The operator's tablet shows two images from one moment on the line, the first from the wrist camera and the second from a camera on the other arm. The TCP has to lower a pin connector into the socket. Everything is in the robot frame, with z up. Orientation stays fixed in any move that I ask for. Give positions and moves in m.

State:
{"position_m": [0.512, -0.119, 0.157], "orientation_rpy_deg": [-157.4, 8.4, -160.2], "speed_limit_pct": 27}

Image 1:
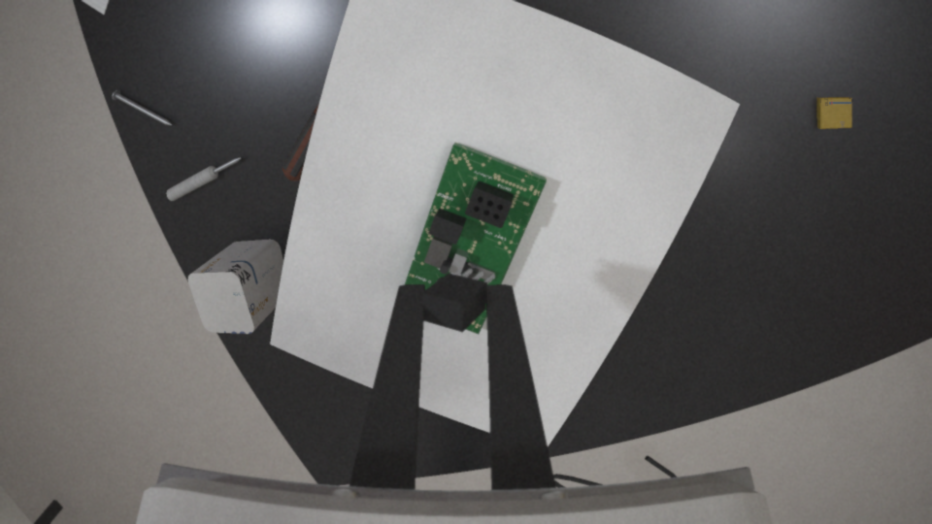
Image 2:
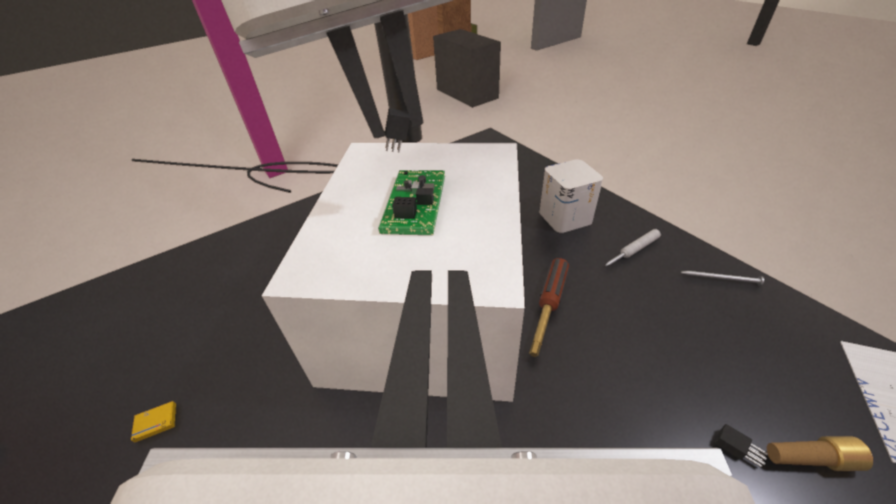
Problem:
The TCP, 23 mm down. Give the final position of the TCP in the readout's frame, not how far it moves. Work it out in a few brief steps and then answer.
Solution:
Now at [0.512, -0.119, 0.157]
Move by [0.000, 0.000, -0.023]
x: 0.512 + 0.000 = 0.512
y: -0.119 + 0.000 = -0.119
z: 0.157 - 0.023 = 0.134
Answer: [0.512, -0.119, 0.134]

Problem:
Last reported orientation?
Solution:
[-157.4, 8.4, -160.2]

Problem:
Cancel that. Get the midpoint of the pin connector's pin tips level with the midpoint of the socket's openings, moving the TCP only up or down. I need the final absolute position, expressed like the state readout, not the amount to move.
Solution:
[0.512, -0.119, 0.128]
